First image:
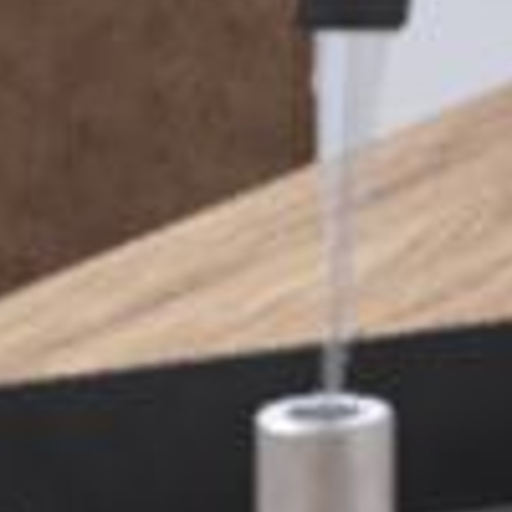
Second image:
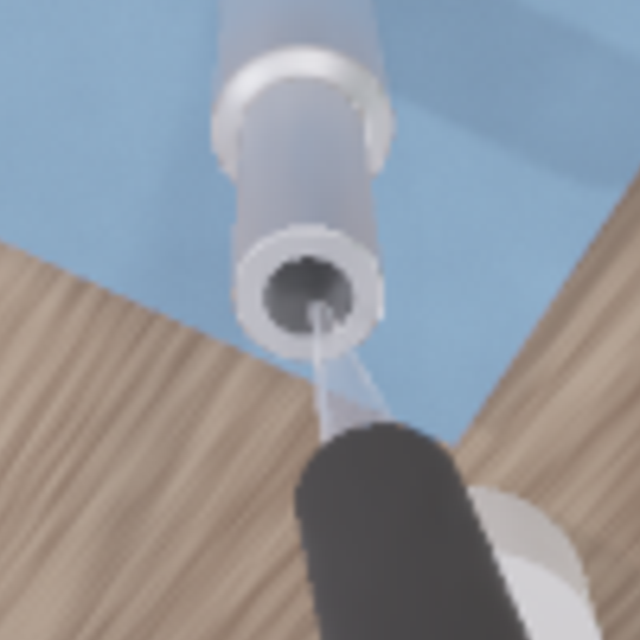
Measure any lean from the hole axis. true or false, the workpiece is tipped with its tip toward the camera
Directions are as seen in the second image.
false

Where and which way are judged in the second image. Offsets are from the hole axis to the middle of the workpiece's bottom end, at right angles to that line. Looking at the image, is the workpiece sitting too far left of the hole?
No

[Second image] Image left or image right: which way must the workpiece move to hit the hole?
Image left

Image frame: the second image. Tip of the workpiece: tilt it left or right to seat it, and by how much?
Right by 5°

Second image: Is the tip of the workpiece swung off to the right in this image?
No.

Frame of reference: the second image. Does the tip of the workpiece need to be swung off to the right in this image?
Yes.
